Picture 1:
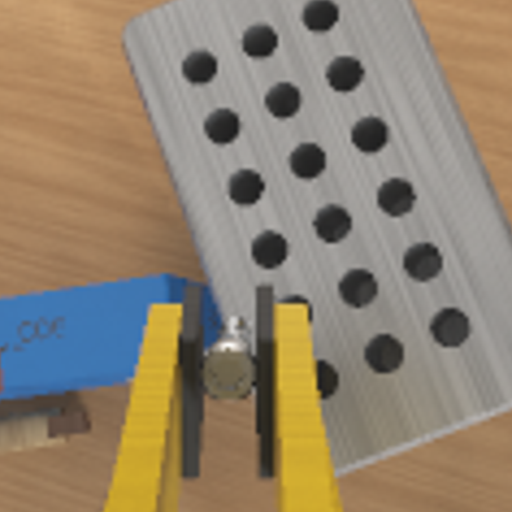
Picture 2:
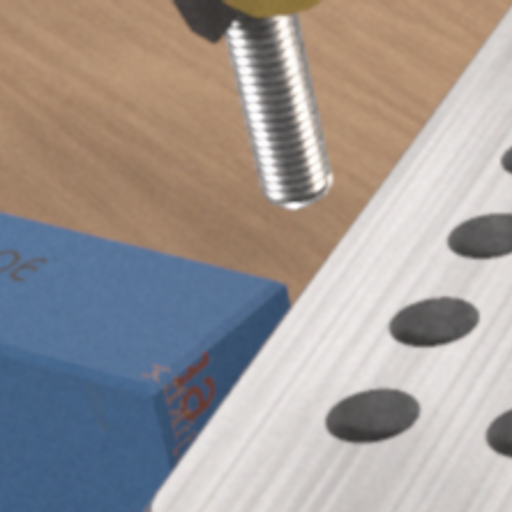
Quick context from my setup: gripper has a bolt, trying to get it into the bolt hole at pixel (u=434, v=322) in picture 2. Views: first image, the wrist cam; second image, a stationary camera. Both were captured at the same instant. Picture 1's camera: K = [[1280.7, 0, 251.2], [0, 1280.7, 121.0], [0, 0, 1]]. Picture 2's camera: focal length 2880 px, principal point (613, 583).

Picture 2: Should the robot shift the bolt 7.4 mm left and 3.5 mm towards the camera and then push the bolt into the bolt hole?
No. That move goes the wrong way. Tilt the bolt's rear end 15 deg away from the camera, pivoting on its leading end. Shift the bolt 7.4 mm right and 3.5 mm towards the camera. Then push it straight in.
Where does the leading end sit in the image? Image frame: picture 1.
(235, 332)
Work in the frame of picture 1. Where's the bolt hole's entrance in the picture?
(294, 313)
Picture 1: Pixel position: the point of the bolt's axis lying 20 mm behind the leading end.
(231, 352)
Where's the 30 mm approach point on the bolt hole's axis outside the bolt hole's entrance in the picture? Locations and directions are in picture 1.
(256, 303)
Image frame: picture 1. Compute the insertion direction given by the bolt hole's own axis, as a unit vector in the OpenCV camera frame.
[0.21, 0.19, 0.96]
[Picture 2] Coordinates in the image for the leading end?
(296, 184)
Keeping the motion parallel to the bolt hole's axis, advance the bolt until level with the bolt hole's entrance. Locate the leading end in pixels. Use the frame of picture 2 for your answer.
(324, 316)
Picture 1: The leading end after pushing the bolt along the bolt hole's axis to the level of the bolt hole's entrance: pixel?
(249, 334)
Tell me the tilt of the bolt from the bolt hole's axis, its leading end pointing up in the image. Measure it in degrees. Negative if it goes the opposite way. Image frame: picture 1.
10
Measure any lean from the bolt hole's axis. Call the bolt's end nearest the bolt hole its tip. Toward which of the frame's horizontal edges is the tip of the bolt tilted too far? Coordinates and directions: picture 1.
Toward the top edge
